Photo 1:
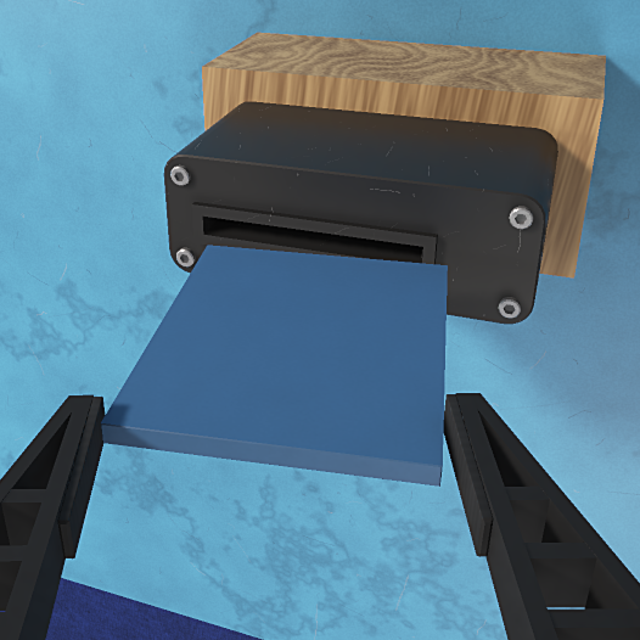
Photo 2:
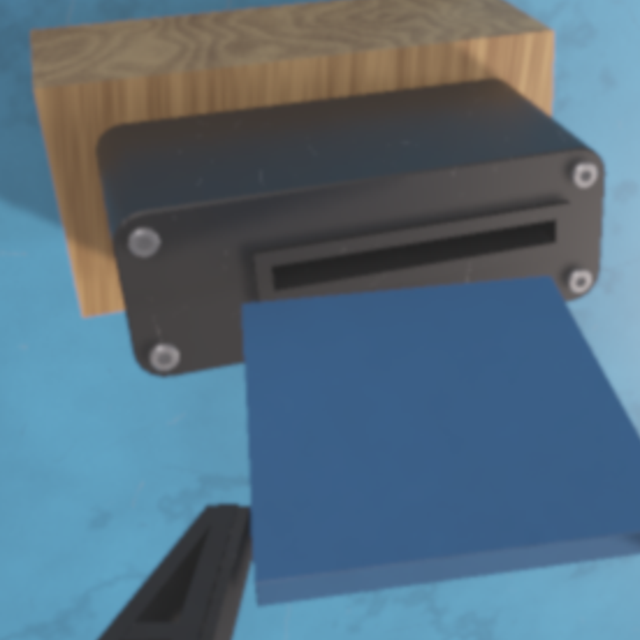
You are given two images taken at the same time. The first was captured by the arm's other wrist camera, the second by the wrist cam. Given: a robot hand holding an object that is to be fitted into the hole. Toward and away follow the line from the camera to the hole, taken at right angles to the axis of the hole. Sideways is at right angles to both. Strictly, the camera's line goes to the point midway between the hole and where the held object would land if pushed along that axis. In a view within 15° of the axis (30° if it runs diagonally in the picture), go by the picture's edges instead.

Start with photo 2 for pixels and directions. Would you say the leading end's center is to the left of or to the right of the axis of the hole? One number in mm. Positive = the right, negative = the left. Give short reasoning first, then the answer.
Leading end at (399, 298), hole at (419, 254)
Gap along the axis ≈ 13.4 mm
Pushed straight in, it lands at (380, 268)
Its miss has a component of 40.7 px to the left
Scale that way ≈ 5.13 px/mm
Offset = 40.7 / 5.13 = 7.9 mm
So: -7.9

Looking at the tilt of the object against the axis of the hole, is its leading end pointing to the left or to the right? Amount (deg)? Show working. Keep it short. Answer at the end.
Leading end at (399, 298)
50 mm back along its center line: (449, 464)
If it were straight, that would be at (498, 451)
The difference has a component of 47.5 px to the left
At about 6.83 px/mm, that's 47.5 / 6.83 = 7.0 mm
Its back end leans asin(7.0 / 50) = 8° that way, so its leading end points to the right
So: 8° right
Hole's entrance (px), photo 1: (308, 240)
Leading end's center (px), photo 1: (324, 262)
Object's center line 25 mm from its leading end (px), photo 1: (308, 314)
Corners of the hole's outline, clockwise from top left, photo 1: (202, 216), (423, 246), (421, 266), (203, 234)
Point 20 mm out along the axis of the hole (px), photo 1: (282, 275)
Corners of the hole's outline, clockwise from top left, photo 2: (271, 266), (556, 219), (555, 243), (273, 291)
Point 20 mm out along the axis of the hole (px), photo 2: (453, 300)
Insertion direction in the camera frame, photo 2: [-0.34, -0.47, 0.82]
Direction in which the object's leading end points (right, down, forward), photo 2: [-0.19, -0.50, 0.84]
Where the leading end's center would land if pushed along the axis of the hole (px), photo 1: (339, 239)

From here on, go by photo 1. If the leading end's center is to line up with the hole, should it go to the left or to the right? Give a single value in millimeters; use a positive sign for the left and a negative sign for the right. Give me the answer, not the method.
6.3

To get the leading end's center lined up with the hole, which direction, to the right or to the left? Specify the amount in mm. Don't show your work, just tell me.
6.3 mm left
